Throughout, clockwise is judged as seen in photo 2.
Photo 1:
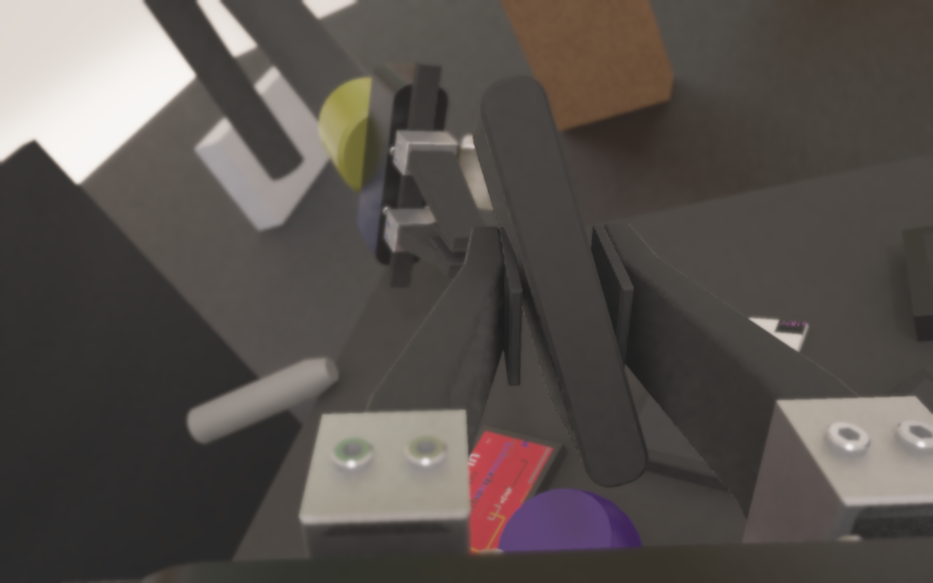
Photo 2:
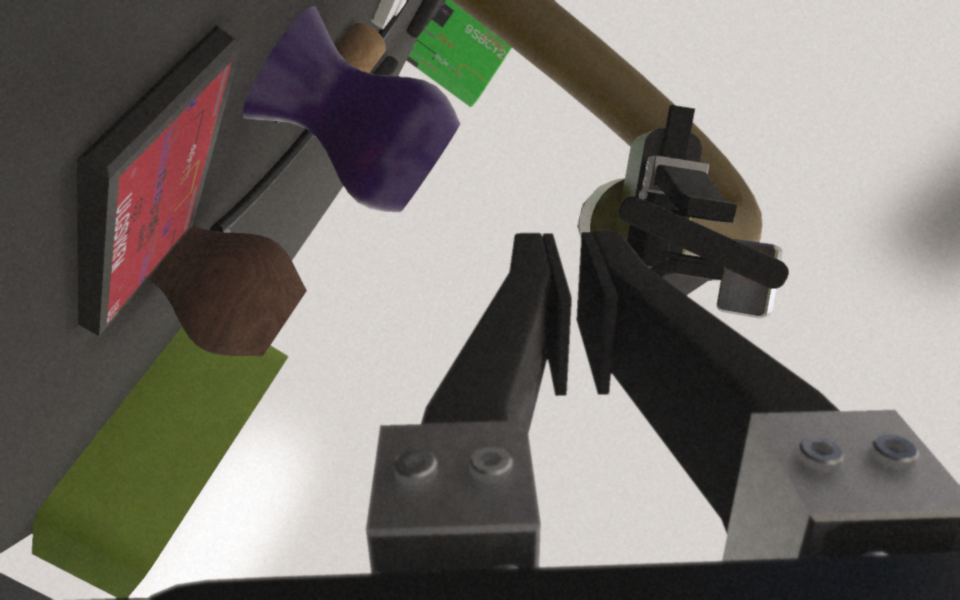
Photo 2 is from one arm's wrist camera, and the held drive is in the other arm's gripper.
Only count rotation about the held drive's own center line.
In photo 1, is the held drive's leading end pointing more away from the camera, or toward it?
away
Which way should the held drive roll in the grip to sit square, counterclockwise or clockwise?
counterclockwise
